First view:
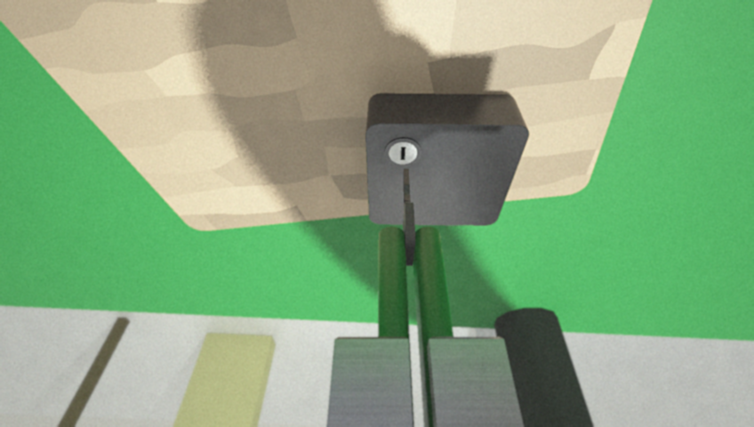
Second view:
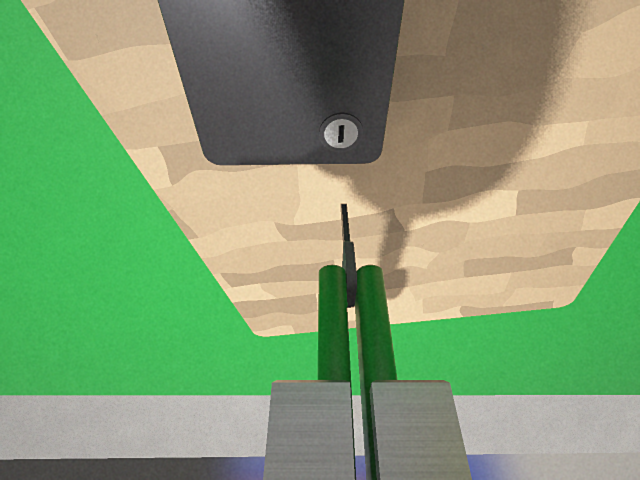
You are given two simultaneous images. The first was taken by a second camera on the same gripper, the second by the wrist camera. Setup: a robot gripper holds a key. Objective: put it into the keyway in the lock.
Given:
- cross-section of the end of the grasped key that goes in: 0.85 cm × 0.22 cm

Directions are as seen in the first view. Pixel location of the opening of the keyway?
(403, 153)

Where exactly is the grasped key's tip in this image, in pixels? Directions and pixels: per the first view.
(406, 170)

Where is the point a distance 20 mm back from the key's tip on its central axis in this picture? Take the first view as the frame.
(407, 204)

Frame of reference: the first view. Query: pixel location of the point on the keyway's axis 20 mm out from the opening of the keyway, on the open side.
(403, 180)

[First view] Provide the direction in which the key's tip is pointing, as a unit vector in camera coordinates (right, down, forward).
[0.02, -0.73, 0.68]

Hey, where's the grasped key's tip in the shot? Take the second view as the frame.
(343, 205)

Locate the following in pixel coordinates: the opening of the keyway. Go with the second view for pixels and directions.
(341, 134)

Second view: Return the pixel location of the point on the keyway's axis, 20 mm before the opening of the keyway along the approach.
(343, 163)

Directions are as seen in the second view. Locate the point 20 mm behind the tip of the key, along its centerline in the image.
(346, 243)

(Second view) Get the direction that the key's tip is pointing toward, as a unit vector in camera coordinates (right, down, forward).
[-0.02, -0.76, 0.65]

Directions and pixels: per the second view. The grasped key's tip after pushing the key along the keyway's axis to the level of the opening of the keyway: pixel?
(339, 161)

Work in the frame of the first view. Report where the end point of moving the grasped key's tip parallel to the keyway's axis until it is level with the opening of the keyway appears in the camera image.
(404, 130)

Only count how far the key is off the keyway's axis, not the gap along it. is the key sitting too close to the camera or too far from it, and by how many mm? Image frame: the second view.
too far from the camera, 14.4 mm

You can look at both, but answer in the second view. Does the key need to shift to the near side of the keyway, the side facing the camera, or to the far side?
near
